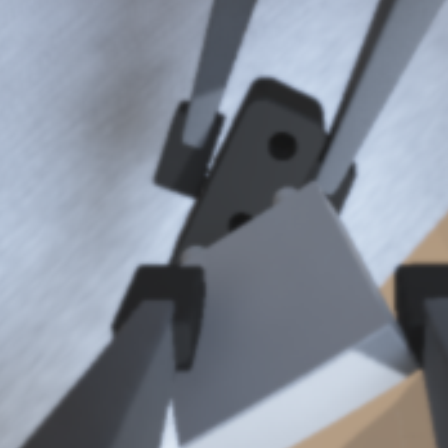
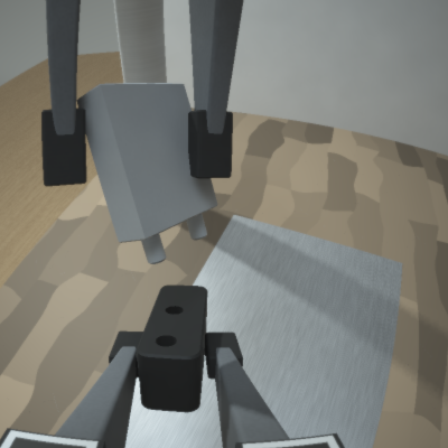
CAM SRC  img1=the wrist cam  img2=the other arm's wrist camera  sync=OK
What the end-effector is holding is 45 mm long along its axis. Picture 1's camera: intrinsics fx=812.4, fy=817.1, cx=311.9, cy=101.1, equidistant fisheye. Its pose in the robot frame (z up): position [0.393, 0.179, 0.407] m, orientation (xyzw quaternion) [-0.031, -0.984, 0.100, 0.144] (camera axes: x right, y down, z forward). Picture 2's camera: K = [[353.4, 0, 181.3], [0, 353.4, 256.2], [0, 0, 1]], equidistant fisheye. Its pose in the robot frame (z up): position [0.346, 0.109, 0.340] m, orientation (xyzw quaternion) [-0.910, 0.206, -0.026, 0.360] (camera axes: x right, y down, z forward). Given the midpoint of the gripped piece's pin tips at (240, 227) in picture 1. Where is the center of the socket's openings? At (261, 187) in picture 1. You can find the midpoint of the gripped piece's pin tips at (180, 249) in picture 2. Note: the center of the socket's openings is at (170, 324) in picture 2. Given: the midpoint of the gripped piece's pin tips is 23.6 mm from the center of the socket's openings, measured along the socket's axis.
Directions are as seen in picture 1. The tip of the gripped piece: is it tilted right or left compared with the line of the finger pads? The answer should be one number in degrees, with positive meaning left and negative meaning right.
14
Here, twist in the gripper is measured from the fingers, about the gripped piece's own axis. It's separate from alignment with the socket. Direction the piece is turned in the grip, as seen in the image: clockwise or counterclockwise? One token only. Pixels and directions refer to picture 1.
counterclockwise
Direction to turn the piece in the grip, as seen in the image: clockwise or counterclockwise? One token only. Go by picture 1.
clockwise
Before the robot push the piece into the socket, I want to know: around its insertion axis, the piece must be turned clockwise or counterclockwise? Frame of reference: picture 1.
Counterclockwise
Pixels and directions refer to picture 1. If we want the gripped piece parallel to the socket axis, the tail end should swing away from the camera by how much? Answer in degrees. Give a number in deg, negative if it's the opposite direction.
-7
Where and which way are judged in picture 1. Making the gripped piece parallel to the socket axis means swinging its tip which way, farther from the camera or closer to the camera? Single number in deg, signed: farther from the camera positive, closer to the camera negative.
7
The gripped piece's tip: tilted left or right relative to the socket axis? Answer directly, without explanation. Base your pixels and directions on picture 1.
Left
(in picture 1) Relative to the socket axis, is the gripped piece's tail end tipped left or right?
Right
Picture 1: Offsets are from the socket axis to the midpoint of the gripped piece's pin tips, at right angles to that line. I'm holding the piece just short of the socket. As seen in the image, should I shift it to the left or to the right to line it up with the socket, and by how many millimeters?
To the right, 2.9 mm
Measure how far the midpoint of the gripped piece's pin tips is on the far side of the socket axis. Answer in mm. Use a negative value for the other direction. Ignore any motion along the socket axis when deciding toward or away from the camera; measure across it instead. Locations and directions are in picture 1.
-0.7
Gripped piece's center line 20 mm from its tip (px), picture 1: (262, 296)
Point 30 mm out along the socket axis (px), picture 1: (254, 249)
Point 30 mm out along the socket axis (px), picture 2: (169, 226)
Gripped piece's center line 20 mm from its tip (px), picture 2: (159, 178)
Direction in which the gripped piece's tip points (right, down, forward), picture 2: [0.27, 0.93, 0.24]
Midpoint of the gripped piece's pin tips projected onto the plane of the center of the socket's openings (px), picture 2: (180, 324)
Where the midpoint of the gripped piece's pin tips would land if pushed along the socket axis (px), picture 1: (248, 181)
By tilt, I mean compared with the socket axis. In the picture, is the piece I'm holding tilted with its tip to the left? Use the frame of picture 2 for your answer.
No
